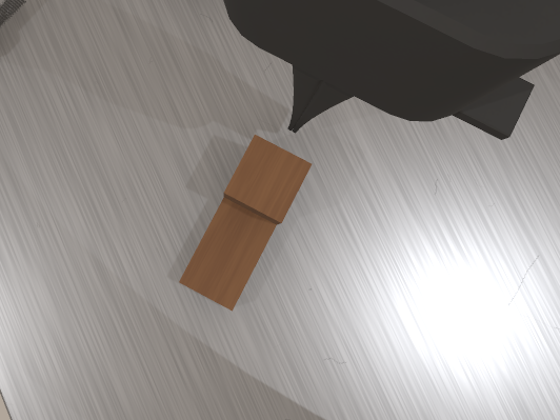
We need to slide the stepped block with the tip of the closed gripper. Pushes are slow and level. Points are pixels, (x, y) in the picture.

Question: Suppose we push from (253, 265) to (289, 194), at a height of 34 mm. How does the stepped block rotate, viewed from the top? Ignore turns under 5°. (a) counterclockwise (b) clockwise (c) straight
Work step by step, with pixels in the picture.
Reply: In the picture, it goes mostly up.
The center of mass is at (251, 208).
The push's line passes right of the center of mass.
Pushing up, right of the center of mass, turns it counterclockwise.
Answer: a
